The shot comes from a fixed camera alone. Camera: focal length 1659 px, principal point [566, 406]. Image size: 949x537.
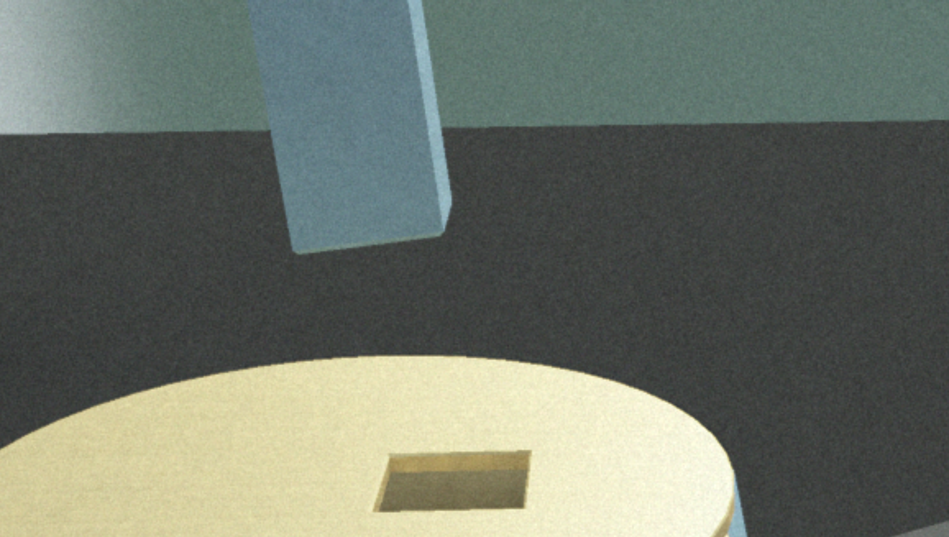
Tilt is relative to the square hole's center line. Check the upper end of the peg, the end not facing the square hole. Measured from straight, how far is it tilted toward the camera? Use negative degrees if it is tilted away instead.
-3°
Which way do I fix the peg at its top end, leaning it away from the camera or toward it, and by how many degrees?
Toward the camera, 3°
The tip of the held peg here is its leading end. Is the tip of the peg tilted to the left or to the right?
The tip is tilted to the right.
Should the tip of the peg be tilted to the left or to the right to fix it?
The tip should be tilted to the left.
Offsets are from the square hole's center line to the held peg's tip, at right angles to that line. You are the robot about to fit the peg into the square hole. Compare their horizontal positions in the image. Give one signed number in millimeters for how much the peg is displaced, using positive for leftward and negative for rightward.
+10.4 mm
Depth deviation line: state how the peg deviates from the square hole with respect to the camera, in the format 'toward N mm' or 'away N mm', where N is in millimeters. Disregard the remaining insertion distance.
away 2.3 mm
